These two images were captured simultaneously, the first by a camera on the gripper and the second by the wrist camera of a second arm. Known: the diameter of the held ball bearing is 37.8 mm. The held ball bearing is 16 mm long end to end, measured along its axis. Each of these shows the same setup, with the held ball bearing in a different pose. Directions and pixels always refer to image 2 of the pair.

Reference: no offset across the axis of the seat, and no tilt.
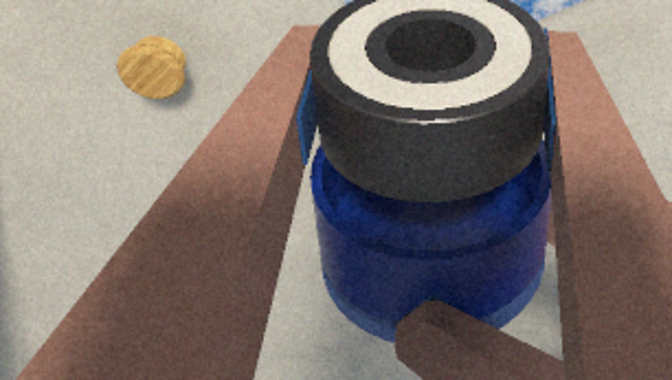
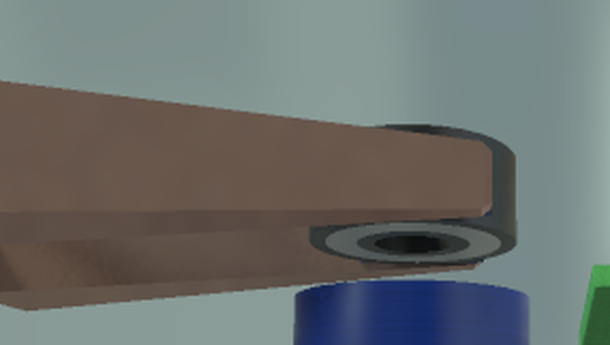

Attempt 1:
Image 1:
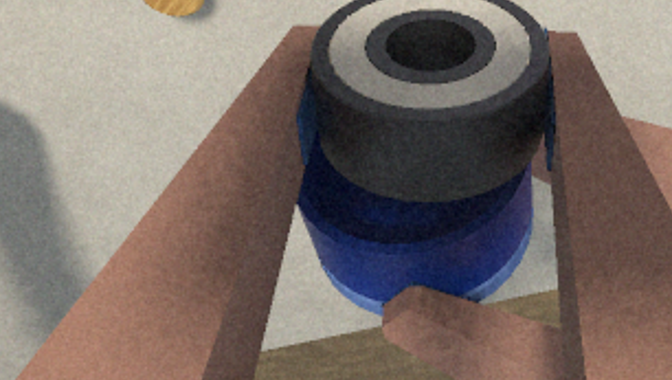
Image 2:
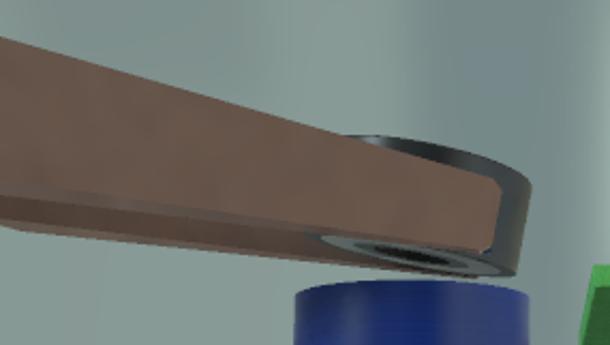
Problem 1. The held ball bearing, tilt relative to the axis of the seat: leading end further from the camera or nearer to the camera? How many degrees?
6° further
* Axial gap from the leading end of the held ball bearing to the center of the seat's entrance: 7 mm

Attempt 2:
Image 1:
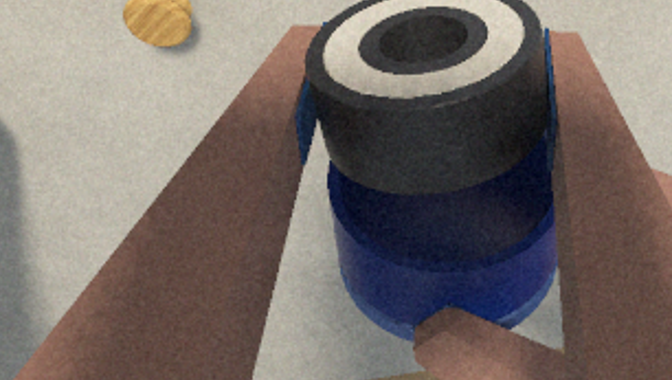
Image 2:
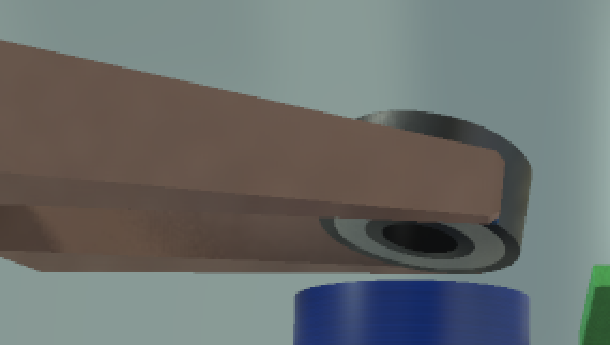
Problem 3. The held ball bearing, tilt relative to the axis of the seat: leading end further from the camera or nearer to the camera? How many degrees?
7° nearer
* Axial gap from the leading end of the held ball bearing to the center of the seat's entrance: 12 mm
